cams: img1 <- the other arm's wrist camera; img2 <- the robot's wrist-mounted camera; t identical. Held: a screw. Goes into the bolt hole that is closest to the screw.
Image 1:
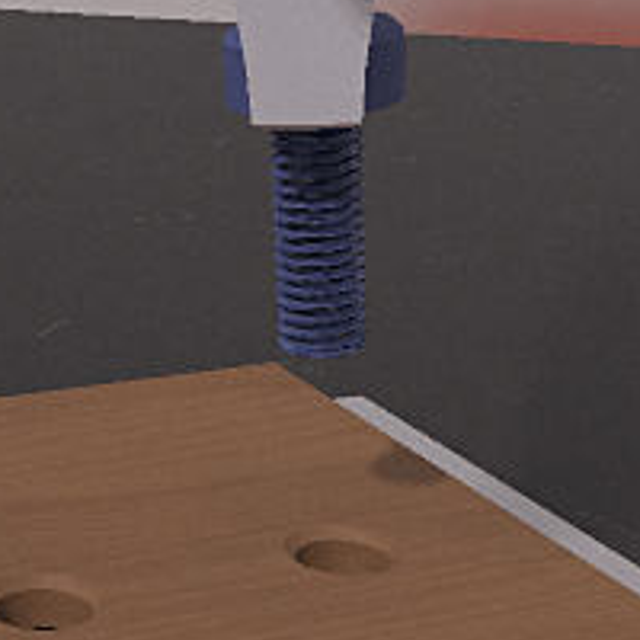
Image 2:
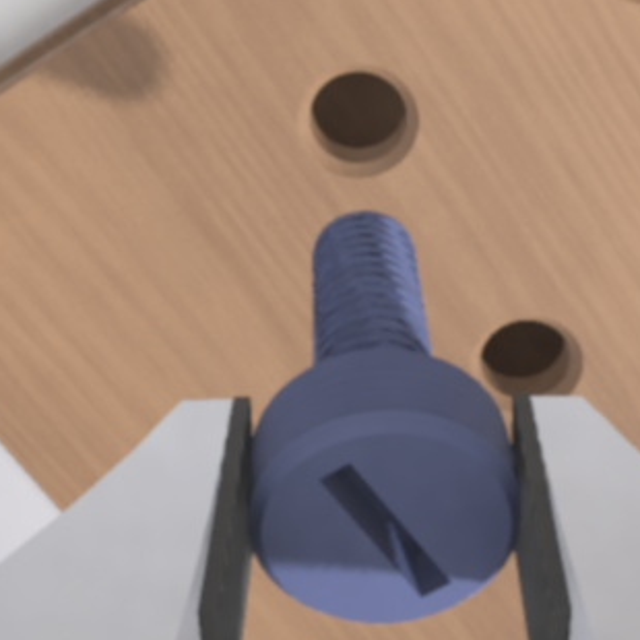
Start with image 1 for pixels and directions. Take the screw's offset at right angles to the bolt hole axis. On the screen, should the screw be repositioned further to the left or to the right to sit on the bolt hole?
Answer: It should be repositioned further to the right.
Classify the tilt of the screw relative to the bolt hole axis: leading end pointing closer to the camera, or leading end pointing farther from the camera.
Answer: farther
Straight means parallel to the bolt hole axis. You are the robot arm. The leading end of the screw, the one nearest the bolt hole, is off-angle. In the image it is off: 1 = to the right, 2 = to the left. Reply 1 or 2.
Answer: 1
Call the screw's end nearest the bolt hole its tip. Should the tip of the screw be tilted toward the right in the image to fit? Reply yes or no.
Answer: no
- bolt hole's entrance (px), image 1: [343, 549]
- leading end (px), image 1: [322, 344]
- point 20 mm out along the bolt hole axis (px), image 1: [354, 414]
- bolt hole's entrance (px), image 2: [358, 121]
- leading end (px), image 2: [363, 253]
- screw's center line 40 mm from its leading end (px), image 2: [384, 507]
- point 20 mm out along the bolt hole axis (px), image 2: [357, 180]
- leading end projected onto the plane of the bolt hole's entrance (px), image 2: [362, 155]
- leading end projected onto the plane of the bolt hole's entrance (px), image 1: [308, 548]
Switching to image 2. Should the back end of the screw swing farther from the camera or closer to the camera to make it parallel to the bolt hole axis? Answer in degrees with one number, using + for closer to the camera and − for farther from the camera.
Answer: 5.2
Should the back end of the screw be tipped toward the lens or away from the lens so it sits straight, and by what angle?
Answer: Toward the lens, 5.2°
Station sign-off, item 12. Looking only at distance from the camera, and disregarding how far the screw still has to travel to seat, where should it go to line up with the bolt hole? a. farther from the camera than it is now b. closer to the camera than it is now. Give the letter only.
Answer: b
